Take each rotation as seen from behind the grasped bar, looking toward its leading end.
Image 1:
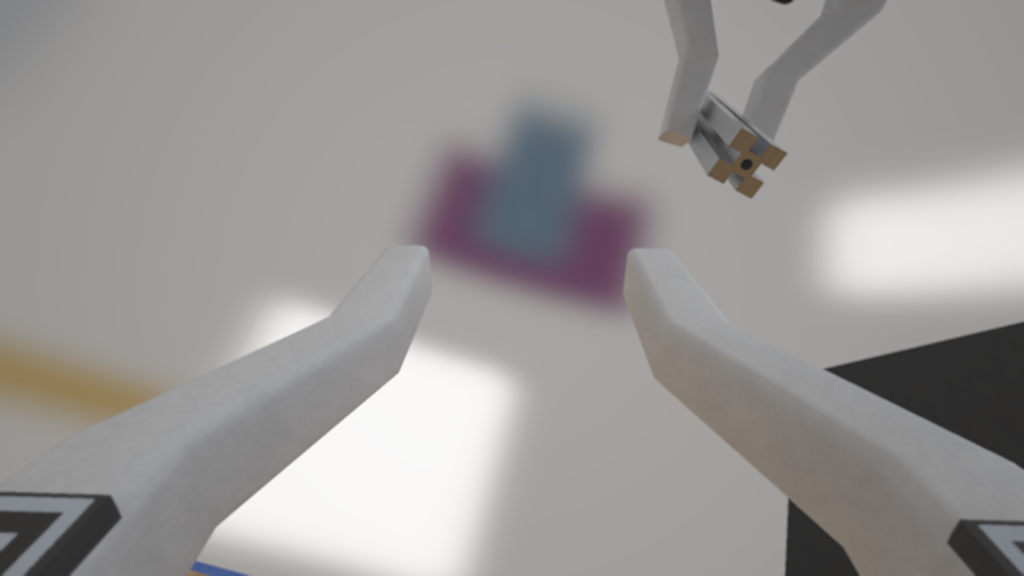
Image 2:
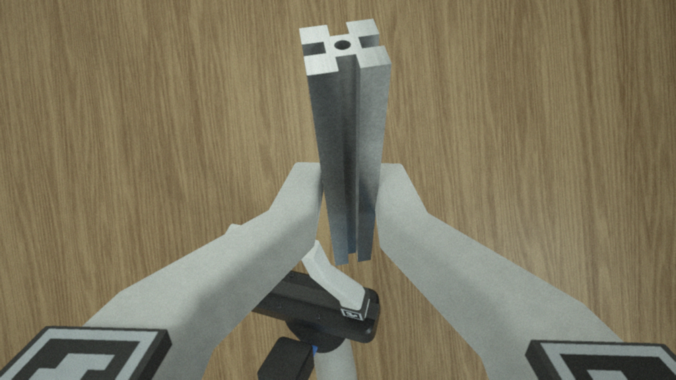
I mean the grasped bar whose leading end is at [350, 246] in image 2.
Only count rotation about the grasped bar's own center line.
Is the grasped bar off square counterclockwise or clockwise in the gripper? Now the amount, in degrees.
Counterclockwise, 11°
